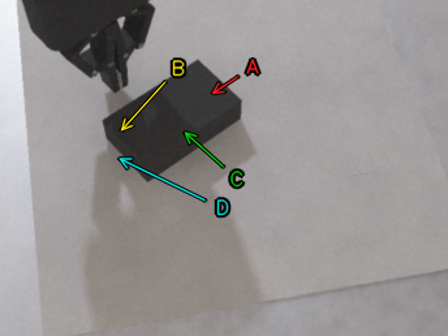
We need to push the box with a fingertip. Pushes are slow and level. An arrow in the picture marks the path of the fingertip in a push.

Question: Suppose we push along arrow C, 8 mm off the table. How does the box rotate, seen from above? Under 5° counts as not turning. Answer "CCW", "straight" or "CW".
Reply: straight
